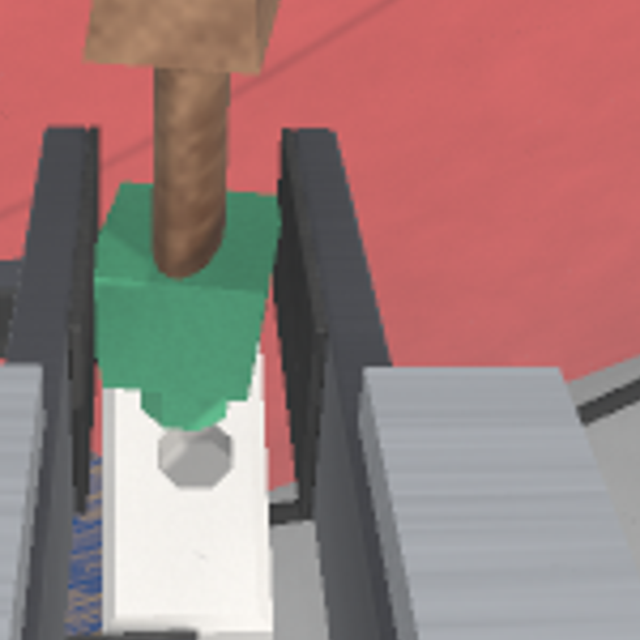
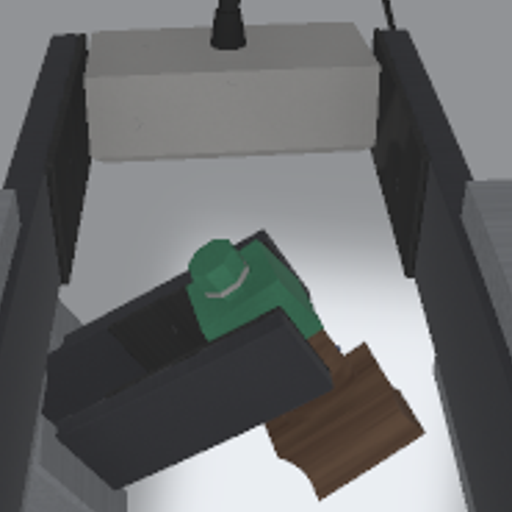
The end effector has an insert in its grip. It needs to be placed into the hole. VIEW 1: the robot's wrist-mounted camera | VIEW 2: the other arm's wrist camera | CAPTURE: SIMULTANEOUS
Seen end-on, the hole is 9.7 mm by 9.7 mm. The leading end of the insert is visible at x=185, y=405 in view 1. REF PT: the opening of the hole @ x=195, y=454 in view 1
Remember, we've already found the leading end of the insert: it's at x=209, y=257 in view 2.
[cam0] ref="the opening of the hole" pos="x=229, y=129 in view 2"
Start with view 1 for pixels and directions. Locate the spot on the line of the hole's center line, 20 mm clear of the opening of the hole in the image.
x=190, y=393
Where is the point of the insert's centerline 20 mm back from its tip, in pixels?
x=188, y=251
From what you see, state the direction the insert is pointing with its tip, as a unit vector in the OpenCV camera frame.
[-0.02, 0.85, 0.52]
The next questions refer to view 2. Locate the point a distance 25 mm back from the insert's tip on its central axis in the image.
x=274, y=338
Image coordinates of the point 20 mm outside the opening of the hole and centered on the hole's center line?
x=230, y=227
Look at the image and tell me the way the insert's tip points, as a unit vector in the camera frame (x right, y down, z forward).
[-0.53, -0.73, -0.43]
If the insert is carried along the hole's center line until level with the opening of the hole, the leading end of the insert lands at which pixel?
x=206, y=132
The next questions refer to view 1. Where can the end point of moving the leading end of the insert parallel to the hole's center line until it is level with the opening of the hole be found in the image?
x=192, y=484
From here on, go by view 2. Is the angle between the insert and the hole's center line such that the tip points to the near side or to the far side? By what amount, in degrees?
5° to the near side
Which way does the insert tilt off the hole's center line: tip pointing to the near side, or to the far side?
near side
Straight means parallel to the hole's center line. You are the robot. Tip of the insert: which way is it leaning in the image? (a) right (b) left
b
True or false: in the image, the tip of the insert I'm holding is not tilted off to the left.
False
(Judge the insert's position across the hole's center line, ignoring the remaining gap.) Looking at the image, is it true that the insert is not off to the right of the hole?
Yes
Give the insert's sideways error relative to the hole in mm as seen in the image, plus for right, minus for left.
-4.1 mm
